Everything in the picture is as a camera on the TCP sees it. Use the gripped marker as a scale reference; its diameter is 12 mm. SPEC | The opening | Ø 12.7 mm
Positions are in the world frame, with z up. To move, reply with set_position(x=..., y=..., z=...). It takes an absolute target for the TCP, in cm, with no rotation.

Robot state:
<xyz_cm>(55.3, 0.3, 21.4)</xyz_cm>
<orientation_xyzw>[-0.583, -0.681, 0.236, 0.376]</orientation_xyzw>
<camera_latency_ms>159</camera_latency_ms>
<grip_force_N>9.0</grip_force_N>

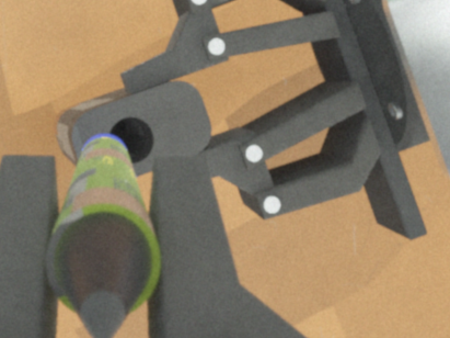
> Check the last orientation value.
[-0.583, -0.681, 0.236, 0.376]
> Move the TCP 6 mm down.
set_position(x=55.3, y=0.3, z=20.8)
